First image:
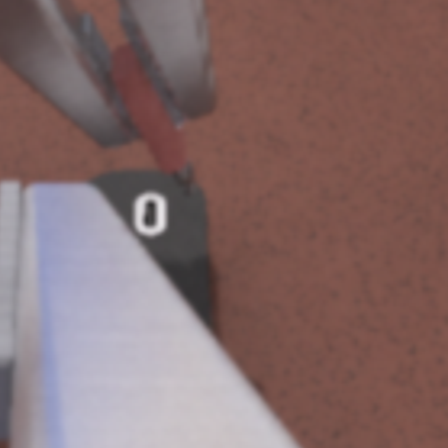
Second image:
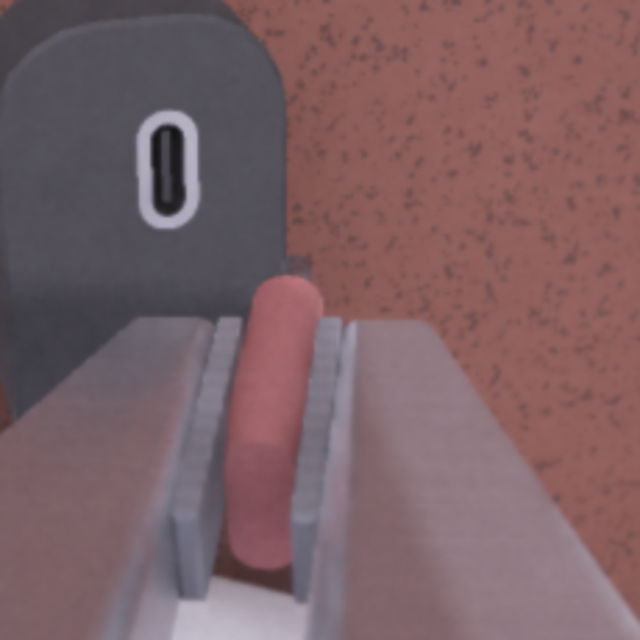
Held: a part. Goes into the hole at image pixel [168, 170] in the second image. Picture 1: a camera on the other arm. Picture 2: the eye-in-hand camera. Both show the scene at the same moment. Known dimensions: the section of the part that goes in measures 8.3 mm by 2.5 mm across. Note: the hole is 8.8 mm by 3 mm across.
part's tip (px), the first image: (189, 180)
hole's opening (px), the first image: (150, 214)
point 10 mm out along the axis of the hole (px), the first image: (149, 174)
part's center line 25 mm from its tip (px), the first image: (133, 78)
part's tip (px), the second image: (297, 298)
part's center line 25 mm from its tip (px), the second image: (268, 471)
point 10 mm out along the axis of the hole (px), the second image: (196, 218)
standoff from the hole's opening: 13.8 mm
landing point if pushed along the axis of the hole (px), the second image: (250, 227)
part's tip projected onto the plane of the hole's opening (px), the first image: (189, 237)
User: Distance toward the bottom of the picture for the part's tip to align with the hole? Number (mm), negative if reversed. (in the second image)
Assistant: -6.8
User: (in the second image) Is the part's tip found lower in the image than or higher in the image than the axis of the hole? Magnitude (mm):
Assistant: lower, 6.8 mm
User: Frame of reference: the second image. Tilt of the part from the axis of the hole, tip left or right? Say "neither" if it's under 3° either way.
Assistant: right
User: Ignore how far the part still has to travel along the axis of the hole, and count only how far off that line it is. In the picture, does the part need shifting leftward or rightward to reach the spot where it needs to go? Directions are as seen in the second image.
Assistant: It needs shifting leftward.
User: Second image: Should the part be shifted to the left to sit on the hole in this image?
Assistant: Yes
